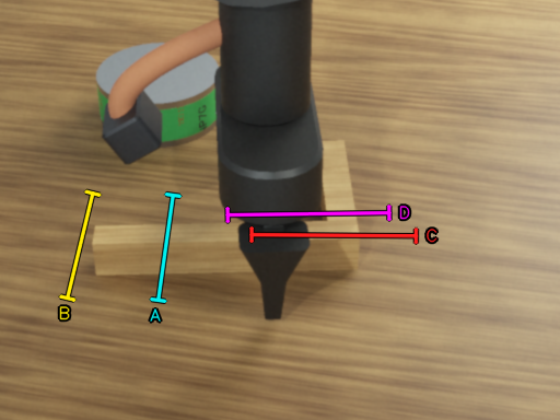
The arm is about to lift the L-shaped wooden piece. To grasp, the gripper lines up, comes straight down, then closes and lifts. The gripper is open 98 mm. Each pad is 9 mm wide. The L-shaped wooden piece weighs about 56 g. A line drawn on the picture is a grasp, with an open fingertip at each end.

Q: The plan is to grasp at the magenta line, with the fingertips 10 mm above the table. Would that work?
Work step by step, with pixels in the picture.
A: Open fingertips: (227, 215) and (389, 212)
Way in: clear.
The fingers overlap it by 13 mm from their tips.
Width at the pads: 16 mm
Once gripped, the pads press on it head-on.
Weight: about 56 g
Center of mass: (267, 227), 46 mm horizontally from the middle of where it's gripped
The pads can hold that.
Answer: Yes.
